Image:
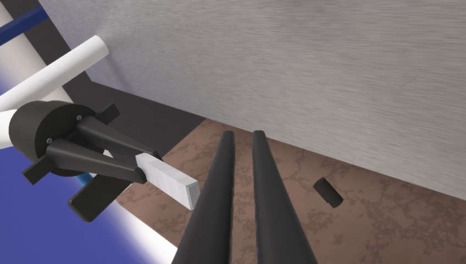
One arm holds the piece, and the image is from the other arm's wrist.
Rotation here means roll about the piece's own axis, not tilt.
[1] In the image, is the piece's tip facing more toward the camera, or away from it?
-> toward
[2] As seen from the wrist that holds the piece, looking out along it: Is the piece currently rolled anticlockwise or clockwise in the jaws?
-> anticlockwise
